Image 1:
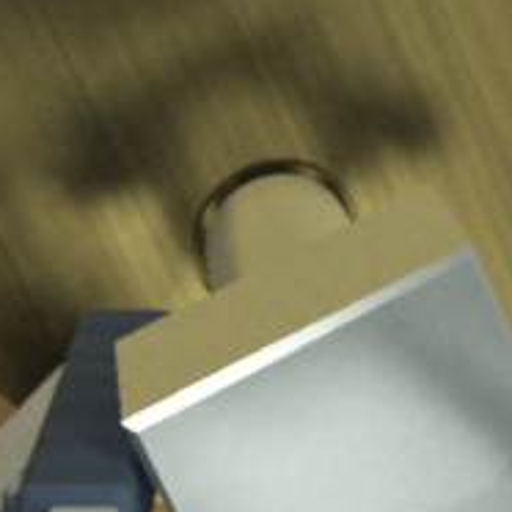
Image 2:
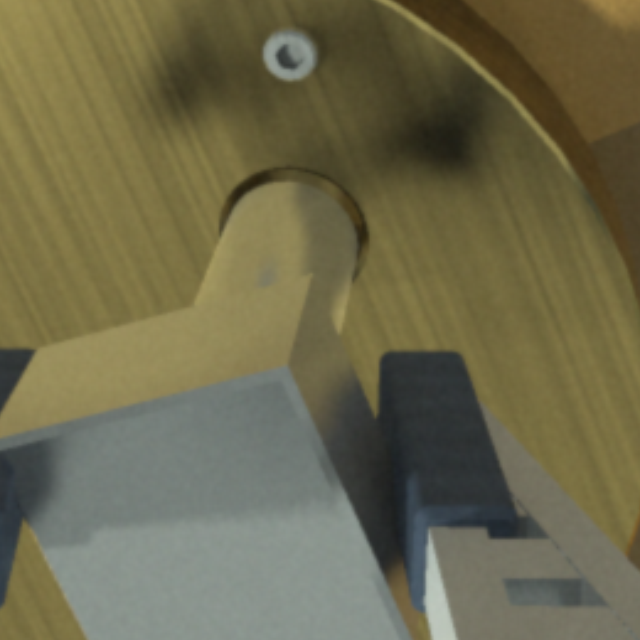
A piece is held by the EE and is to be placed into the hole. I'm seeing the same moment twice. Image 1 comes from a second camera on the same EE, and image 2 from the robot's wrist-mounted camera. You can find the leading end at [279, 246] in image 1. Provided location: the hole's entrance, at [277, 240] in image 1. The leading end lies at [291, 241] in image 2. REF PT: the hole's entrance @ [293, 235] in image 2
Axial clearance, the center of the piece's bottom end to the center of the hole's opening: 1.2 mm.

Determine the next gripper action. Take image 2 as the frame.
It's lined up and straight, so push it straight in.
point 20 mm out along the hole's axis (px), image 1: [320, 352]
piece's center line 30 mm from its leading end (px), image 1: [355, 438]
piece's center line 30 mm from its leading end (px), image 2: [217, 480]
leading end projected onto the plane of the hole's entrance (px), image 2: [293, 234]
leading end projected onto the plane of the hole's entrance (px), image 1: [277, 241]
